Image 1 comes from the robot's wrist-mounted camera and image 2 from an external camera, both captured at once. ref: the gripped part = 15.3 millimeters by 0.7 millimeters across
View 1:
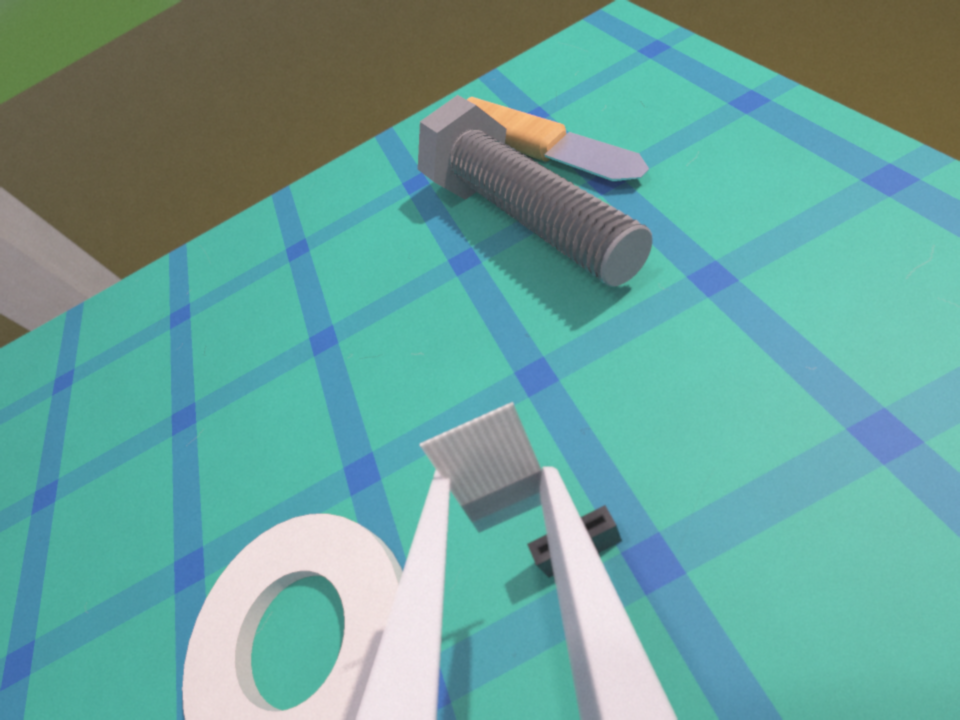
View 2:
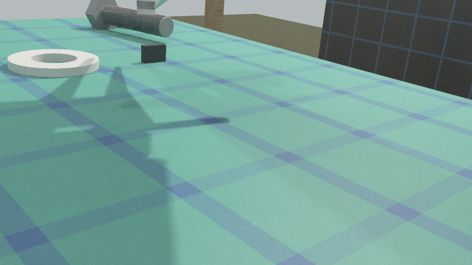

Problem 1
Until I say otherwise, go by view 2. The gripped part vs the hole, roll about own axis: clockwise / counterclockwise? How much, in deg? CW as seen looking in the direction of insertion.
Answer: Clockwise, 1 degree

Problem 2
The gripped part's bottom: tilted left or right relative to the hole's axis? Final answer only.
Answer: Right

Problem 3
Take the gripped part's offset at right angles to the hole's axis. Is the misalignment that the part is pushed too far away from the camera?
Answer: No

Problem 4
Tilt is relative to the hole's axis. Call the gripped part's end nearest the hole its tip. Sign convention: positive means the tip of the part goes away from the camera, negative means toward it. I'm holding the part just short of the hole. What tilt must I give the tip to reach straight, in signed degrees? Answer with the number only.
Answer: 11

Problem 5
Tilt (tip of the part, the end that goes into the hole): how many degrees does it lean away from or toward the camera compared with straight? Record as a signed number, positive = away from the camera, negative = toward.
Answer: -11°

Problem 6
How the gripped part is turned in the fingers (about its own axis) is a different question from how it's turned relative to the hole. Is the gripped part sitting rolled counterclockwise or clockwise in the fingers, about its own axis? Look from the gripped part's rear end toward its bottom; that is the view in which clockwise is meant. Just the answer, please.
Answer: Counterclockwise

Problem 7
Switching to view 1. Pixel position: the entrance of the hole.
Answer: (570, 534)

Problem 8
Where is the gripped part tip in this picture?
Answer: (515, 514)

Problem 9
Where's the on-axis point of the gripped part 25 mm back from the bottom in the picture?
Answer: (472, 435)

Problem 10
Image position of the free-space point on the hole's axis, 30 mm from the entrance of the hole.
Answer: (541, 488)

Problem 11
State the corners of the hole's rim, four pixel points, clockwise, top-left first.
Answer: (537, 547), (602, 515), (605, 521), (539, 553)

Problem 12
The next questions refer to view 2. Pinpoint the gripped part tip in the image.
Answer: (146, 14)

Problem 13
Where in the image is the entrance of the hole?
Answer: (153, 44)

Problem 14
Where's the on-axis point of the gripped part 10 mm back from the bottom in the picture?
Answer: (146, 1)

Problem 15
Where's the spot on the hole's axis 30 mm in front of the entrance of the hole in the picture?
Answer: (154, 5)

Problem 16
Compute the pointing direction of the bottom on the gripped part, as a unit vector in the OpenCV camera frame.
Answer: [-0.01, 0.98, 0.18]

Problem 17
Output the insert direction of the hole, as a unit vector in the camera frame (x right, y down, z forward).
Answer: [-0.08, 0.93, 0.35]

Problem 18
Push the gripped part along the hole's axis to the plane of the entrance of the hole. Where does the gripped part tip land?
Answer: (146, 45)

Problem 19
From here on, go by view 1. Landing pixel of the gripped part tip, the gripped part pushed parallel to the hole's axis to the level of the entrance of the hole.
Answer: (542, 546)

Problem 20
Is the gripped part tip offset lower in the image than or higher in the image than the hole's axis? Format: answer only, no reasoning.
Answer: Lower

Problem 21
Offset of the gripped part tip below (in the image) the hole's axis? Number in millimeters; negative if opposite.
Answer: 2
